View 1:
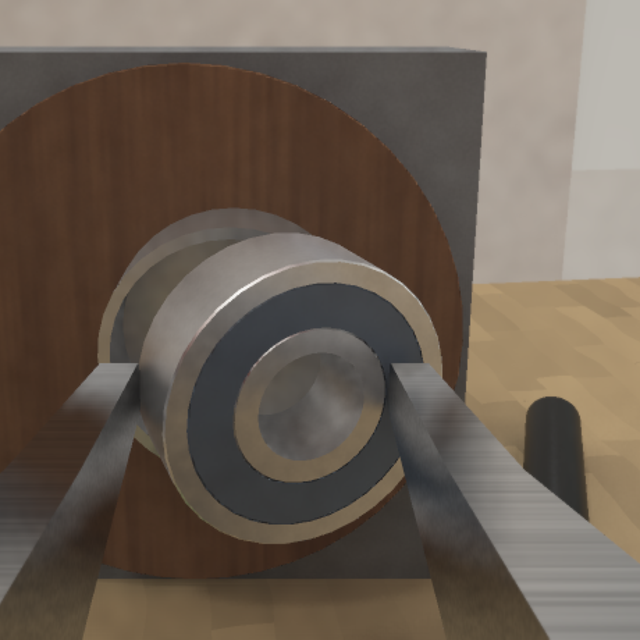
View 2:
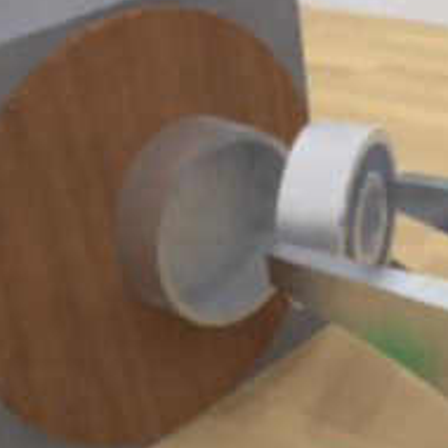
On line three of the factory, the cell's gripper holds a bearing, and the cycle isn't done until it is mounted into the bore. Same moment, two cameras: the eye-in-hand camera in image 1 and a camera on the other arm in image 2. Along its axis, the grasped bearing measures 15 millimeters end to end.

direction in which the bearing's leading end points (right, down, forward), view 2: [-0.96, -0.15, 0.24]
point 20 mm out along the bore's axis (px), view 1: [227, 404]

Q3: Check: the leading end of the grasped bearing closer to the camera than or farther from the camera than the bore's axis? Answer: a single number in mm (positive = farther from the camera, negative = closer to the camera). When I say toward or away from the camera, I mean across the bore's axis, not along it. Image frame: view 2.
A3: 1.9

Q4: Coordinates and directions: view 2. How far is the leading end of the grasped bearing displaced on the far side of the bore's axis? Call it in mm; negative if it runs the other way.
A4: 1.9

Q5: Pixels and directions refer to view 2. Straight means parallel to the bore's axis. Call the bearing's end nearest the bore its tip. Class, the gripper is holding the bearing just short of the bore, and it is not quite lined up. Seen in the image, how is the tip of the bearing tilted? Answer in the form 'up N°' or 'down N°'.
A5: down 12.1°
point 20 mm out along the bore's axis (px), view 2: [292, 252]
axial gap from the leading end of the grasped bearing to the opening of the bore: 20.2 mm

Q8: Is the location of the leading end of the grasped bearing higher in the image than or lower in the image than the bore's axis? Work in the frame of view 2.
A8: higher
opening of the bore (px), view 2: [236, 230]
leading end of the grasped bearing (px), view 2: [312, 215]
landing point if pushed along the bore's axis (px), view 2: [254, 194]
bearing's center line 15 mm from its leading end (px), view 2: [369, 222]
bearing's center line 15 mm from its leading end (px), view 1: [311, 406]
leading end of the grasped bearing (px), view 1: [273, 366]
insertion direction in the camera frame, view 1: [0.00, -0.24, 0.97]

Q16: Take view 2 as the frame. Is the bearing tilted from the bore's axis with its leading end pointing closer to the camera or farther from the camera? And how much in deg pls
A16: closer, 18.3°

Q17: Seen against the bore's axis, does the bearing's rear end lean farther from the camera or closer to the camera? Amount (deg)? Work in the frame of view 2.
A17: farther, 18.3°
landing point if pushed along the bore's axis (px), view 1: [272, 323]
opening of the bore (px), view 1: [231, 357]
